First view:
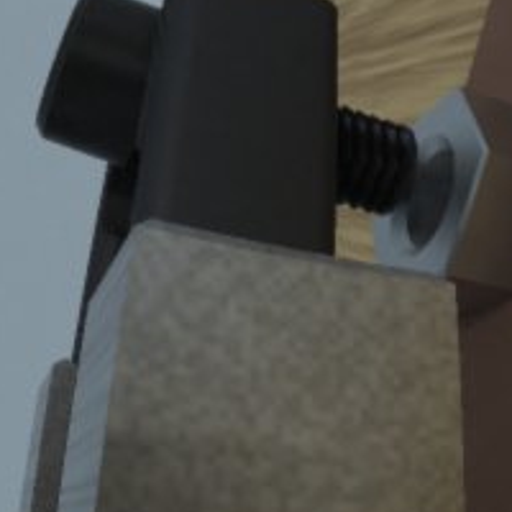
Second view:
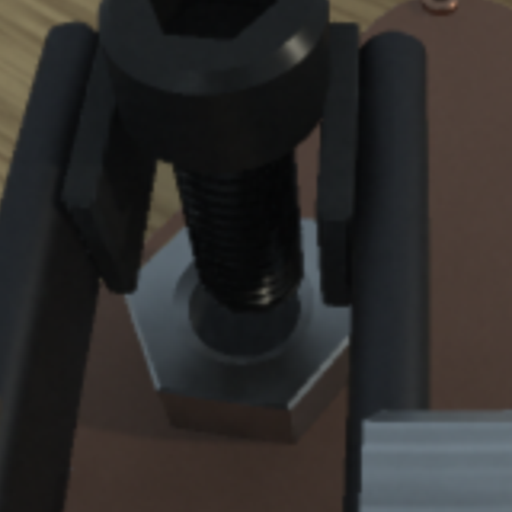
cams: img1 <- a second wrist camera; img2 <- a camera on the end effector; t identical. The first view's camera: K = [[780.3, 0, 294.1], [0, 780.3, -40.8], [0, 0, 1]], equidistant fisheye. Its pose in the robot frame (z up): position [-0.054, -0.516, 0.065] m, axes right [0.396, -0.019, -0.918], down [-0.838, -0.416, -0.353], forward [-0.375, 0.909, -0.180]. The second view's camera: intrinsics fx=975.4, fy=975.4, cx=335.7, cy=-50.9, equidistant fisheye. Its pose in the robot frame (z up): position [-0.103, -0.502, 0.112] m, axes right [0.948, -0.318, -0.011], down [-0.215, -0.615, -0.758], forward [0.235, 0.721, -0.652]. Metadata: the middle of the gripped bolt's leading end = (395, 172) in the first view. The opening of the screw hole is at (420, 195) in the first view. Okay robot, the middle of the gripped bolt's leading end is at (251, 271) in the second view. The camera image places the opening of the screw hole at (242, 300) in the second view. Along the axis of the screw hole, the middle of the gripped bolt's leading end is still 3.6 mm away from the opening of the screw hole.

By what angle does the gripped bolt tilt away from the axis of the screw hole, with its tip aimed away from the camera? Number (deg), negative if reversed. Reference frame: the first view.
0.0
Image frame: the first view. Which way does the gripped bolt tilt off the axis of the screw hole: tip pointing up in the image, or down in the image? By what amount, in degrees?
0.0°
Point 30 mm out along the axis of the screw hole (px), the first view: (141, 104)
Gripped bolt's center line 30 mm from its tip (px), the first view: (110, 76)
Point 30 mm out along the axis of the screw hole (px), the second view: (207, 96)
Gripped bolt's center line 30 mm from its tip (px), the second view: (218, 50)
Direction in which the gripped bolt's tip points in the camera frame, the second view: [0.01, 0.76, 0.65]
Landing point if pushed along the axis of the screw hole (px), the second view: (254, 290)
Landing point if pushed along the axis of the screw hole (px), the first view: (425, 181)
